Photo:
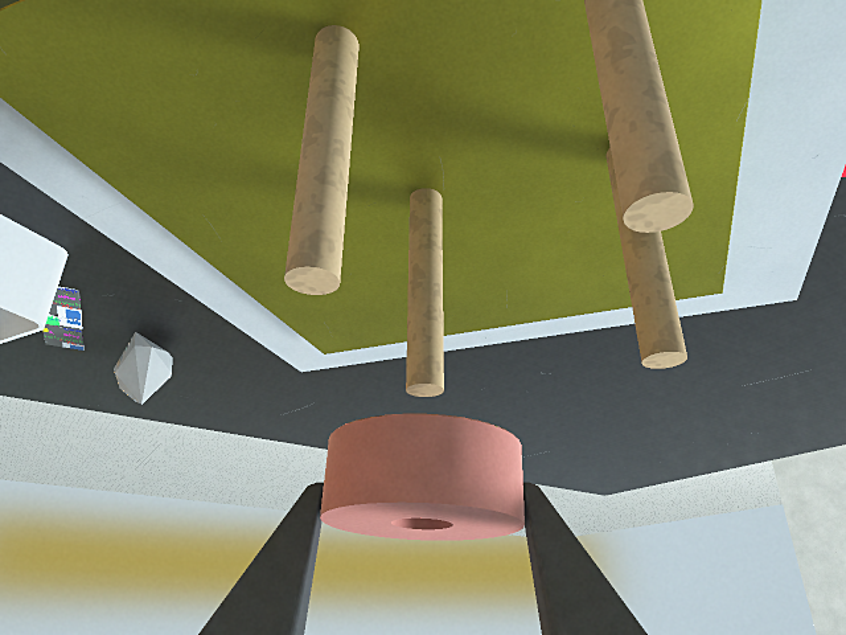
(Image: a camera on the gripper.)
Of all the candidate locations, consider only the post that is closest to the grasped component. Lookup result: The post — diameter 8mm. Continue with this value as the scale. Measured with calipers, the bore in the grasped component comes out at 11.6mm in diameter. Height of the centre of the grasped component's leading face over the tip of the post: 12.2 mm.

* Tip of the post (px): [424, 390]
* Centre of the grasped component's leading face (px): [424, 445]
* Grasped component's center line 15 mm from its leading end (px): [422, 523]
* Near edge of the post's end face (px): [425, 383]
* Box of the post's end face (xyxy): [406, 383, 443, 397]
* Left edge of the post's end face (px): [406, 390]
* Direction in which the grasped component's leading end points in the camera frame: [0.03, -0.88, 0.48]
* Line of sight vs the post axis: 69 deg
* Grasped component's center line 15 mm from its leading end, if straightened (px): [424, 524]
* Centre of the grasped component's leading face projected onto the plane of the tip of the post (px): [425, 387]
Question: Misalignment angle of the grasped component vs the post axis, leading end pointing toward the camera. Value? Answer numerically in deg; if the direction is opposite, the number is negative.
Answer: -1
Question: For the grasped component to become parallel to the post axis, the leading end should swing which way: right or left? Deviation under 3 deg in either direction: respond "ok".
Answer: ok
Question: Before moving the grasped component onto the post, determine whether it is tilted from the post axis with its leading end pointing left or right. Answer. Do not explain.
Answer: Right
